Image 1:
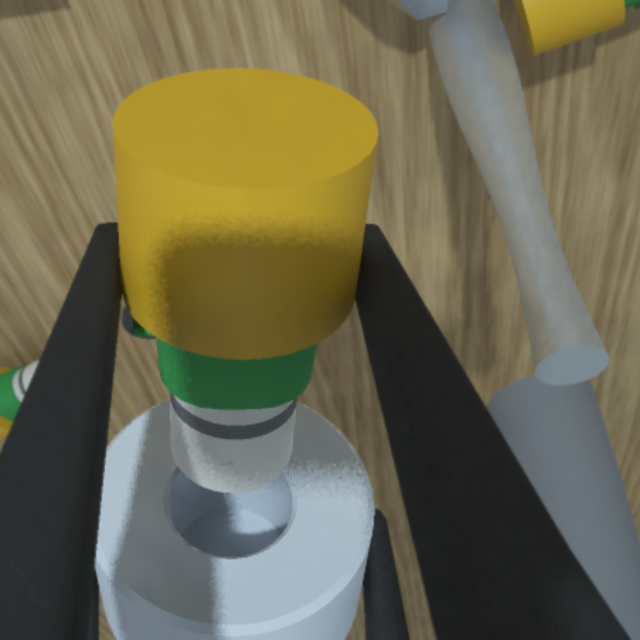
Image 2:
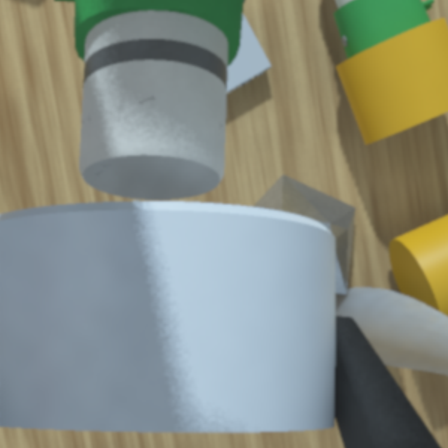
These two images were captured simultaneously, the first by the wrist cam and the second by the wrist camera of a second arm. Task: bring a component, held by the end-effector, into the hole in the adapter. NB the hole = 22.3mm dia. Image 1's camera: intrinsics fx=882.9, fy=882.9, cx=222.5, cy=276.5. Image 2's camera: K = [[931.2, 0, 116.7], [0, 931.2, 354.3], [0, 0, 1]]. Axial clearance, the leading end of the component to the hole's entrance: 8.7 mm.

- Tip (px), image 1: (231, 447)
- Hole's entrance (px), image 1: (230, 498)
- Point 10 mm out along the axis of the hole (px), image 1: (230, 464)
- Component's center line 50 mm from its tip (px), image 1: (241, 204)
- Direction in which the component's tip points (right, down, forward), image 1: [-0.02, 0.81, 0.59]
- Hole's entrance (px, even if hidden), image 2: (150, 233)
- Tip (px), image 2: (151, 179)
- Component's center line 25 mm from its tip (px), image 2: (157, 18)
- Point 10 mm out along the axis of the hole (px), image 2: (150, 162)
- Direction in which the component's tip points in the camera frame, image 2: [-0.04, 0.99, -0.14]
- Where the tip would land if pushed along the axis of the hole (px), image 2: (150, 238)
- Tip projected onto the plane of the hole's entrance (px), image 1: (231, 476)
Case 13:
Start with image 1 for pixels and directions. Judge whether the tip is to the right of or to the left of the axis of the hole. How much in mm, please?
Right, 0.2 mm
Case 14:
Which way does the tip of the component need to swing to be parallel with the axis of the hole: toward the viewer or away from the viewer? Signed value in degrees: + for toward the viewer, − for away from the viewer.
-6
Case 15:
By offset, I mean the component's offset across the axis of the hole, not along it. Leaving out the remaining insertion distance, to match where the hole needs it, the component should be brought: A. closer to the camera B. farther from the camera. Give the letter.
A
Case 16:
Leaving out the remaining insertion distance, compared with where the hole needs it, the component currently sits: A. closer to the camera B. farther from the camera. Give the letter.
B
